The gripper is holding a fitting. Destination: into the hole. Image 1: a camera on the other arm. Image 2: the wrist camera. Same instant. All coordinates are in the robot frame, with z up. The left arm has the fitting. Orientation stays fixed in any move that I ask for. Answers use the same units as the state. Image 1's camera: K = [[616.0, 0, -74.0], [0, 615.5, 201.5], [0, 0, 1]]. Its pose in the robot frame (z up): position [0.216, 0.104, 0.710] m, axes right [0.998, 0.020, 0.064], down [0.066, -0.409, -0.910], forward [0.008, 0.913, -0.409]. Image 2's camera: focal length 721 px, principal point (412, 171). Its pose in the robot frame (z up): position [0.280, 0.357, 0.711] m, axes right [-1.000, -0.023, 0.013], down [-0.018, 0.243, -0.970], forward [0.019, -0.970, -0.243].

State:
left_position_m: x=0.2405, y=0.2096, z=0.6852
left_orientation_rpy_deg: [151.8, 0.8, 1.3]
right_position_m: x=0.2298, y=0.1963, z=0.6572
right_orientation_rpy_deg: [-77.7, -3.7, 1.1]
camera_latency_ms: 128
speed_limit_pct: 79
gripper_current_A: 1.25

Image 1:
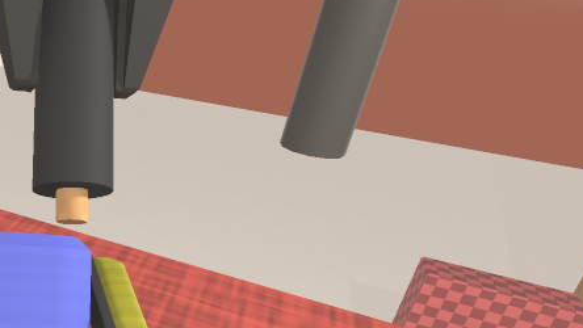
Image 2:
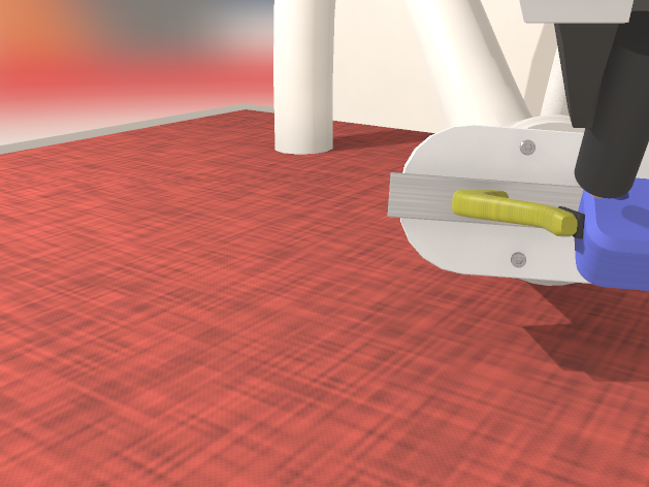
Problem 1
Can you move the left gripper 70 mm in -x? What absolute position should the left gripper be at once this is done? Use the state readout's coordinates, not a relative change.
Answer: x=0.1705, y=0.2096, z=0.6852
